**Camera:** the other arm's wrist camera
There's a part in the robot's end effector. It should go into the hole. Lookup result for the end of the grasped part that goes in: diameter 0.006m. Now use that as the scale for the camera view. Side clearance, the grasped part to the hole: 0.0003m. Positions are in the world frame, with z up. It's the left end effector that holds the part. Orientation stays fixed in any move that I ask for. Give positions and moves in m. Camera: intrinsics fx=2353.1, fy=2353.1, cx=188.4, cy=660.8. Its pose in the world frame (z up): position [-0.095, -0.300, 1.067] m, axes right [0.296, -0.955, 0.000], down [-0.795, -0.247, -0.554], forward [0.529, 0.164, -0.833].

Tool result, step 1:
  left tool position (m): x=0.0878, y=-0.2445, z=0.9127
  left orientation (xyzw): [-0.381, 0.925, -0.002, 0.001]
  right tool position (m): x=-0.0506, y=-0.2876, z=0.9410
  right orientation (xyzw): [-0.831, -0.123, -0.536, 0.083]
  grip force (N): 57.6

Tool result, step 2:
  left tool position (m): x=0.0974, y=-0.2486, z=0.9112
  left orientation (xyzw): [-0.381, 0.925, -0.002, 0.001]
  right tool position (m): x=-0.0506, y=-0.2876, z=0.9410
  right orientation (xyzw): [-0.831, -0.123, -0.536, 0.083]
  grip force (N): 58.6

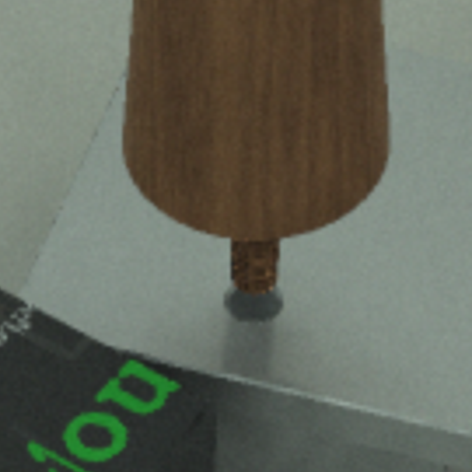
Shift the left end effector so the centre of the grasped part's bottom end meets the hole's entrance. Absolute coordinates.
x=0.0974, y=-0.2486, z=0.9070
